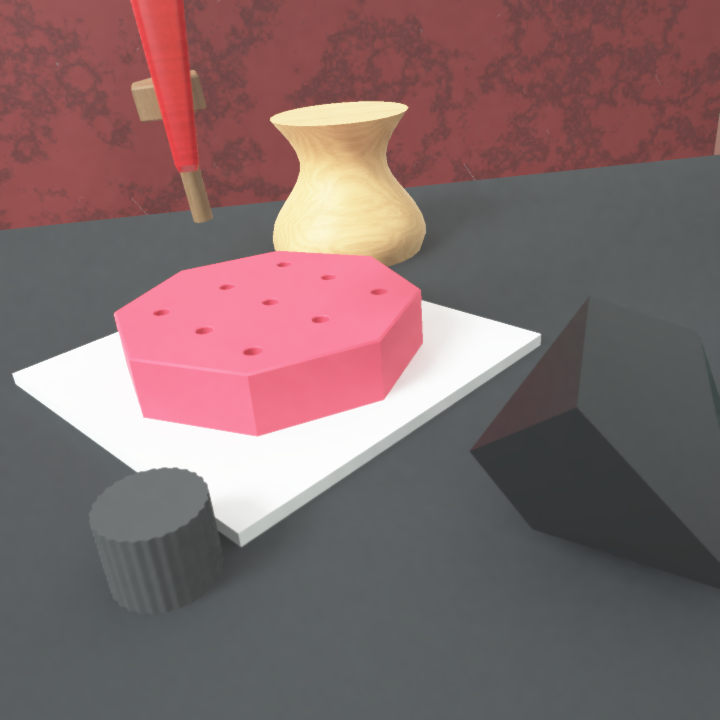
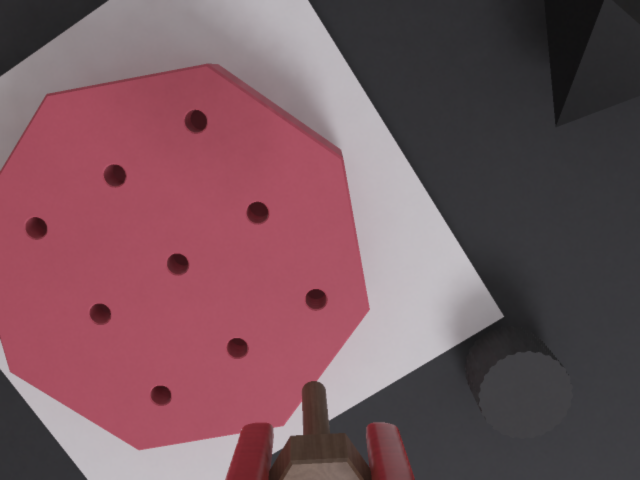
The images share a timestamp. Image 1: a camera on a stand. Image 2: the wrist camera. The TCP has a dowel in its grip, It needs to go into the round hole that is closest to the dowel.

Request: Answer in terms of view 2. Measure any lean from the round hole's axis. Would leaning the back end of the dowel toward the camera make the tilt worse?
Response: No
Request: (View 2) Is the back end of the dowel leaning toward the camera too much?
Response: No
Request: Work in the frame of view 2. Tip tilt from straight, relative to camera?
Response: 5° toward the camera.
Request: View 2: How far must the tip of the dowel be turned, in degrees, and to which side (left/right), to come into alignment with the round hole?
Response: 2 degrees, right
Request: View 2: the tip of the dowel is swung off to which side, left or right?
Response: left
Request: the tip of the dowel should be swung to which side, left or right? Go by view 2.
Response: right
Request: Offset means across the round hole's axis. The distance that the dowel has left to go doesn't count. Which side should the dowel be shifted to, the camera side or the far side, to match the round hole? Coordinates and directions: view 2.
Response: The camera side, 7.8 mm.
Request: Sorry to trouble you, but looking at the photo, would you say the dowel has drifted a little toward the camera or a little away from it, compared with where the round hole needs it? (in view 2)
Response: away
